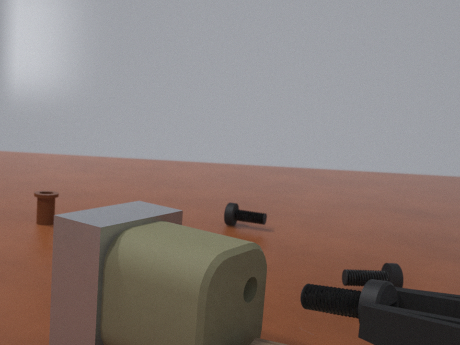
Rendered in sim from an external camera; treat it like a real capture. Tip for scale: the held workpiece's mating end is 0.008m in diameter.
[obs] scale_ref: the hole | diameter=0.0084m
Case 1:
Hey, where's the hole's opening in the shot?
(250, 289)

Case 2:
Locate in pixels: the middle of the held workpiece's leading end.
(306, 296)

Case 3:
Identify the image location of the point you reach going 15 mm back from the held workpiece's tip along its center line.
(351, 303)

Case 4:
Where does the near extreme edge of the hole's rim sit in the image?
(244, 288)

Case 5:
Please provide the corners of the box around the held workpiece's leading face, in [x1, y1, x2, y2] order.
[300, 283, 313, 308]

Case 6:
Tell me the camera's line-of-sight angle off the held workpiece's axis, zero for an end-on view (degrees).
60°

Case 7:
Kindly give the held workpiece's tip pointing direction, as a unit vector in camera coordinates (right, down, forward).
[-0.79, -0.02, 0.62]

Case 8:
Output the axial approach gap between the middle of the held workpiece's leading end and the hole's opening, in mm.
18 mm

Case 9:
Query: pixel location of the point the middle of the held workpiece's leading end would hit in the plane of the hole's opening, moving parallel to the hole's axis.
(254, 281)

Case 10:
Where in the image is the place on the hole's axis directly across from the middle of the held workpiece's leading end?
(302, 304)

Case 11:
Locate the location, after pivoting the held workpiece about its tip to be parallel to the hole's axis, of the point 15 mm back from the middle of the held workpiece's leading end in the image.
(353, 309)

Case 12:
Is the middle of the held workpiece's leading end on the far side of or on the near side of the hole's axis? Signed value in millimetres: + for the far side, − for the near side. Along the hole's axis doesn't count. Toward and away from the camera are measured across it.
1

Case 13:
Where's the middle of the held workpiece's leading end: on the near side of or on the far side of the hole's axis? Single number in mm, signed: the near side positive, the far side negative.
-1

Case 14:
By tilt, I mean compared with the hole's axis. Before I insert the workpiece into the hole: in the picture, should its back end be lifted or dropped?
Dropped

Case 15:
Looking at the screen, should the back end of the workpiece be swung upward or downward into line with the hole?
downward

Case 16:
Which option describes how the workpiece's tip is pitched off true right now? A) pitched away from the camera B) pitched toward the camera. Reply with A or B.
A

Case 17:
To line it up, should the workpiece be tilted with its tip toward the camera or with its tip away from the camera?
Tilt it 7° with its tip toward the camera.

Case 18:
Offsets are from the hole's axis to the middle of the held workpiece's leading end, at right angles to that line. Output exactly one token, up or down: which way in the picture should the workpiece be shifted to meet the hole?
down

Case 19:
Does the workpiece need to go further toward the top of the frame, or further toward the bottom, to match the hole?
Further toward the bottom
